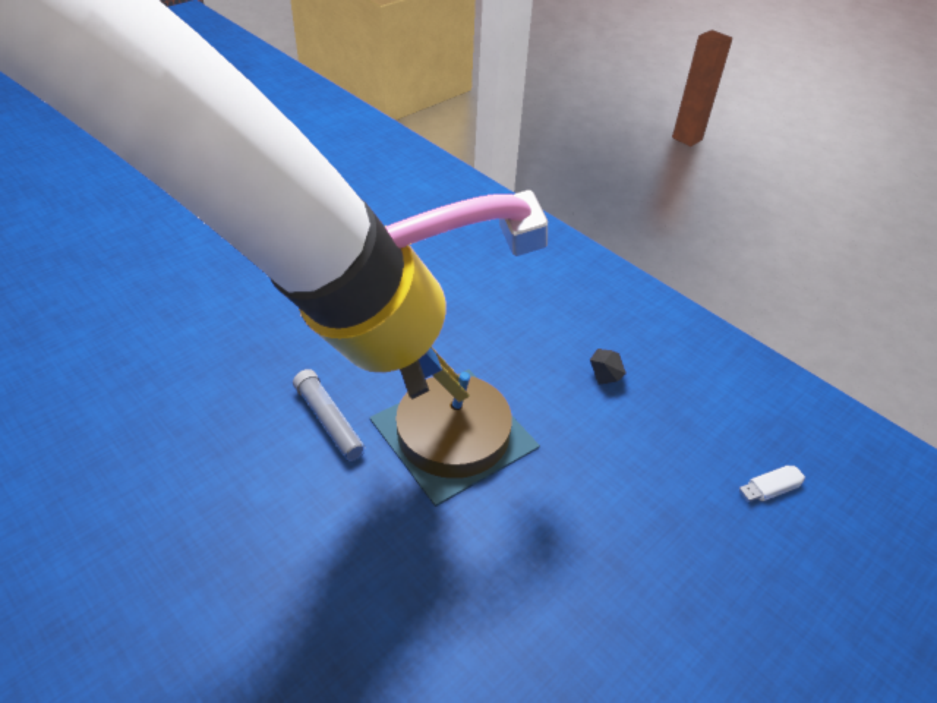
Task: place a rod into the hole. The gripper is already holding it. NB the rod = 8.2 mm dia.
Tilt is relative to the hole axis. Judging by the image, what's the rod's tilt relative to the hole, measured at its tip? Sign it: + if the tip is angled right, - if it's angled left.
-7°
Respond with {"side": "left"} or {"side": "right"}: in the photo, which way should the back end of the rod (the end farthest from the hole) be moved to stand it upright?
{"side": "left"}
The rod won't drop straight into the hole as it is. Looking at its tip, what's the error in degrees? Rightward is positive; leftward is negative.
-7°
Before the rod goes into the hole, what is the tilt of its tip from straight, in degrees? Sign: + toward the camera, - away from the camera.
-8°
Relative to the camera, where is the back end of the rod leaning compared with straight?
Toward the camera
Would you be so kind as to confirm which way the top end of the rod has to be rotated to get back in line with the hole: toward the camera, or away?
Away
